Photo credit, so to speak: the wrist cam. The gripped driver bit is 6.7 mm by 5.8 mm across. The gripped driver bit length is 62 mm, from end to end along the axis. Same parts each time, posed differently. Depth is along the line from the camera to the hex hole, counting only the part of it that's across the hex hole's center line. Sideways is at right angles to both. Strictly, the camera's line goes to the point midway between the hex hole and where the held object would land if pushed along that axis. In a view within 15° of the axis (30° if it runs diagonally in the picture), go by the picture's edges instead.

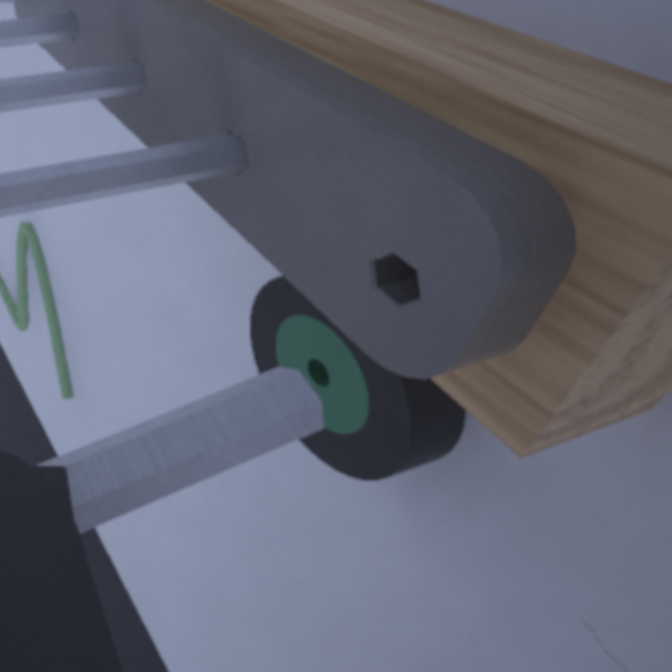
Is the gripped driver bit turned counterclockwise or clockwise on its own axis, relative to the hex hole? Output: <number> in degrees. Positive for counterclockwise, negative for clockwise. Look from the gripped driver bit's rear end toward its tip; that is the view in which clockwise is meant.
-14.2
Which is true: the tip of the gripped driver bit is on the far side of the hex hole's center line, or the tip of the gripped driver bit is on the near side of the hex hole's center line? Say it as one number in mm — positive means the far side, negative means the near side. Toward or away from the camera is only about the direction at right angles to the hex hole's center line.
-5.6
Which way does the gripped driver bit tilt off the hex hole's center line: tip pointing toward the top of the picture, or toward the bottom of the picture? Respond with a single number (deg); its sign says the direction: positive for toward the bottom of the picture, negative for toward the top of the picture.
-5.2

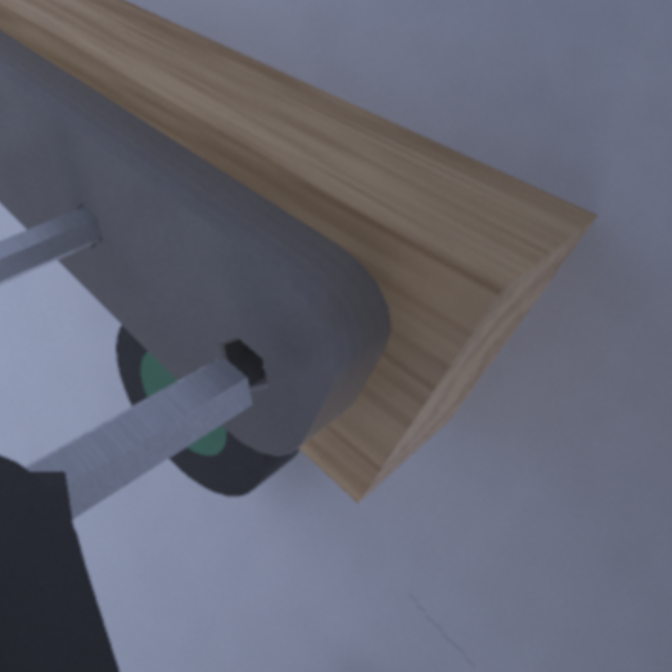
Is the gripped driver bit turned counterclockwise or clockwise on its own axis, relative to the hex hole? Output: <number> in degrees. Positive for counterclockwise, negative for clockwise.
2.4
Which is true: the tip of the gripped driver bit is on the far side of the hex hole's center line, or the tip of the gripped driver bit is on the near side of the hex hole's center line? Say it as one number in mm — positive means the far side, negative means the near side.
-3.2
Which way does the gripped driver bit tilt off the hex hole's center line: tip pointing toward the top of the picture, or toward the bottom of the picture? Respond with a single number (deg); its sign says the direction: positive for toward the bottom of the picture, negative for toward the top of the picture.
1.6

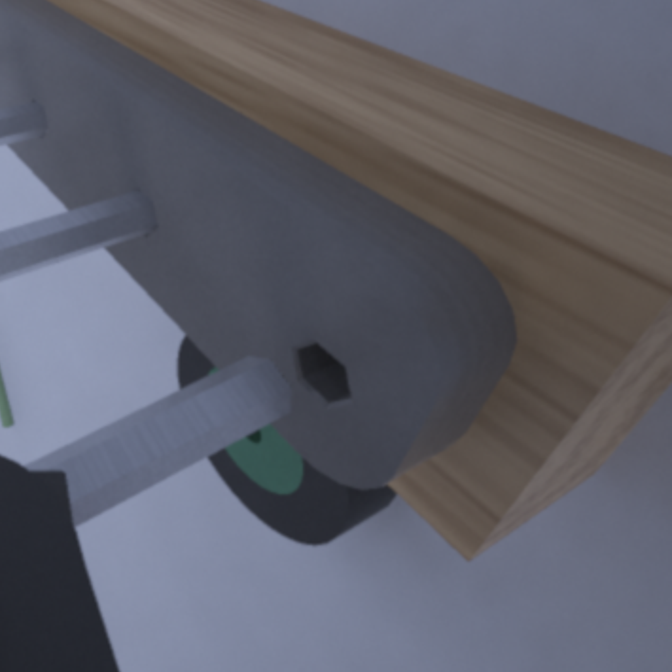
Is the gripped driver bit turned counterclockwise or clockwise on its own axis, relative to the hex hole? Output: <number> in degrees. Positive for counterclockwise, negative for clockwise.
-17.3
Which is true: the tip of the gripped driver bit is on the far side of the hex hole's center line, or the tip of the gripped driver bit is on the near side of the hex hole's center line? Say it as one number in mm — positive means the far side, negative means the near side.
2.8
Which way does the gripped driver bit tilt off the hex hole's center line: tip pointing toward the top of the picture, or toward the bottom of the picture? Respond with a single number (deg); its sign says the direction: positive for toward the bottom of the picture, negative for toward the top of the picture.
-1.5

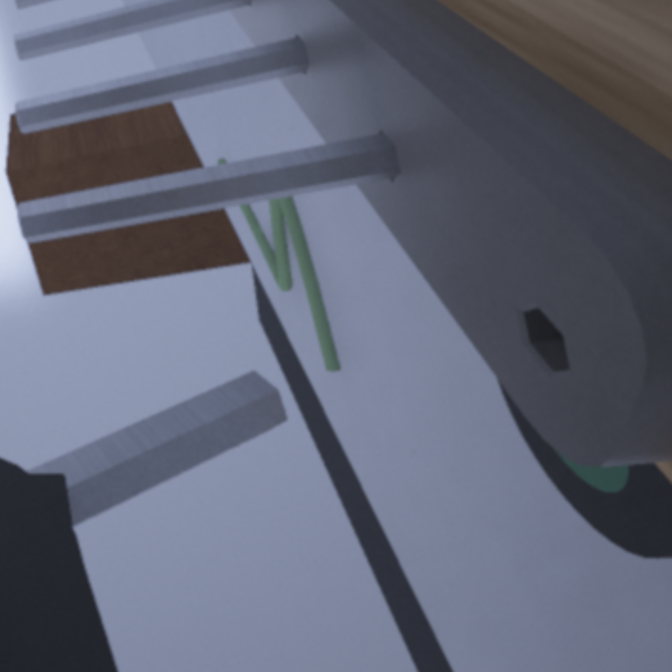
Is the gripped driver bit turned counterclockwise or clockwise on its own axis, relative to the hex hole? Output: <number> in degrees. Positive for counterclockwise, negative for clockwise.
9.8
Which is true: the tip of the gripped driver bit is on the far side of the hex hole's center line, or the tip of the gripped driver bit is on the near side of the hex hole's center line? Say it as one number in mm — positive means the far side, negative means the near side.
3.9
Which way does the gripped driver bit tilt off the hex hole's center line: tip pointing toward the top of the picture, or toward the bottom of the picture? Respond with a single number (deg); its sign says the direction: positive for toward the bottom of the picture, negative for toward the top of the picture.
-13.2

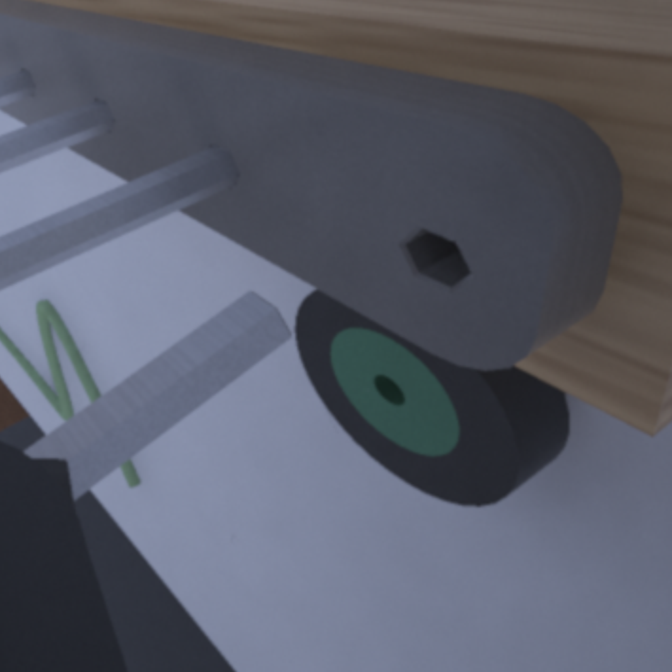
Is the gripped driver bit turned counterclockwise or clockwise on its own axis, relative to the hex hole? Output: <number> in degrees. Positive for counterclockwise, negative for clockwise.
-4.0
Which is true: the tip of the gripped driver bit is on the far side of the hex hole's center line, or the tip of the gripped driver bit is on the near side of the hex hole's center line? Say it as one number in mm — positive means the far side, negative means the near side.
2.5
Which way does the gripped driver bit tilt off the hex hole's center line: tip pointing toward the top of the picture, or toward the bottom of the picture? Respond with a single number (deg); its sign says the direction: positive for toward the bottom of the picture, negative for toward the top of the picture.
-6.1

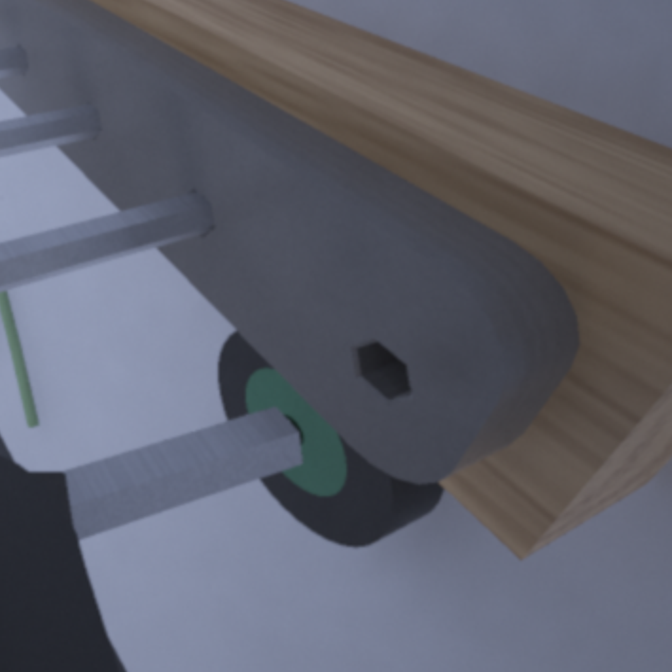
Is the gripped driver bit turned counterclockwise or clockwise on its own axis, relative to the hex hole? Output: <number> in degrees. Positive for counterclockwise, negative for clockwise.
1.5
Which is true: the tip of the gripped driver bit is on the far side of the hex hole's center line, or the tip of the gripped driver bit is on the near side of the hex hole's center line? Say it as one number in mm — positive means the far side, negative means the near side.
4.3
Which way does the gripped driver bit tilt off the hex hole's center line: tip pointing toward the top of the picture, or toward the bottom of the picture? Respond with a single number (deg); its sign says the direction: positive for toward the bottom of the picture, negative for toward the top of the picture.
3.9

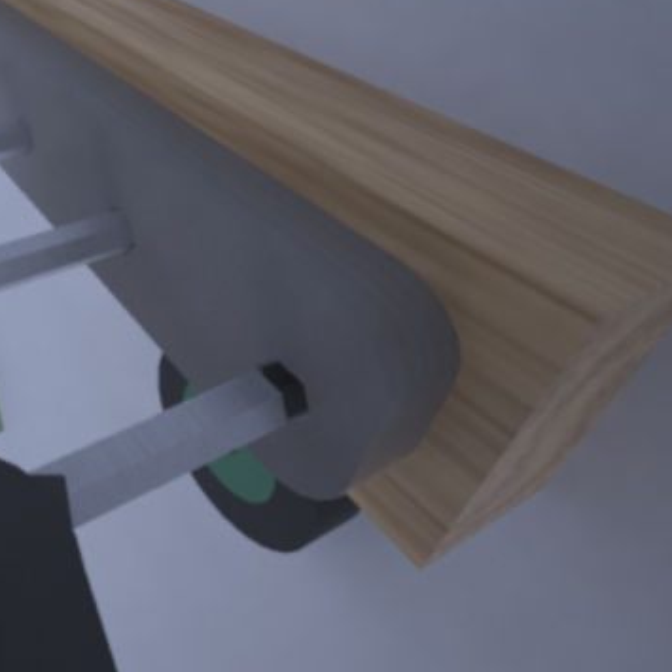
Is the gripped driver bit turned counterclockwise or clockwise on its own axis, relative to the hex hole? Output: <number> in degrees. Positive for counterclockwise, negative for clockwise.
0.0
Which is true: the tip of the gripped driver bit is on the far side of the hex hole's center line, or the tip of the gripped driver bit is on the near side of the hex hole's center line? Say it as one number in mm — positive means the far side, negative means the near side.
0.0
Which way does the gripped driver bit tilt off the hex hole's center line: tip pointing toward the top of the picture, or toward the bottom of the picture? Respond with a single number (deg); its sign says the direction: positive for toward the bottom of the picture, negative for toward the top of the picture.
0.0

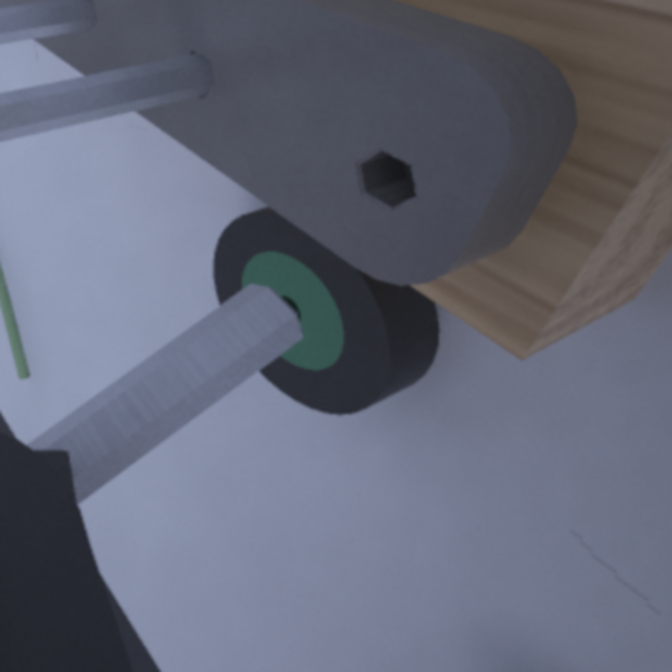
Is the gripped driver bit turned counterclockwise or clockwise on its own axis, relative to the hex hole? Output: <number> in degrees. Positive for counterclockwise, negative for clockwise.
-18.1
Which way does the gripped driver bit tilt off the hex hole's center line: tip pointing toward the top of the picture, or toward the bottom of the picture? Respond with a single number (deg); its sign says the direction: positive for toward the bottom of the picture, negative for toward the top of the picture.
-13.7
